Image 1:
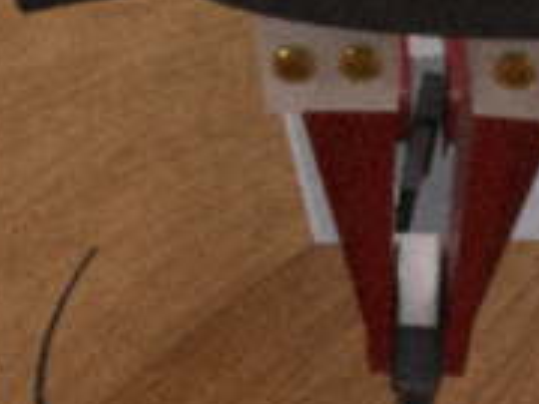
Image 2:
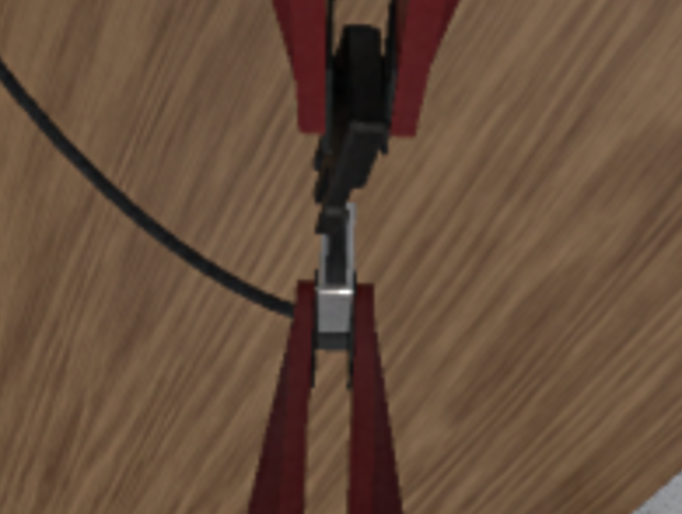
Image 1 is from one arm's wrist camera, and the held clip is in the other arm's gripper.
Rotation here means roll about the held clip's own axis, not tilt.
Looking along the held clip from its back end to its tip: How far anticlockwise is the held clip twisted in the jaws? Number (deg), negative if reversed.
+4
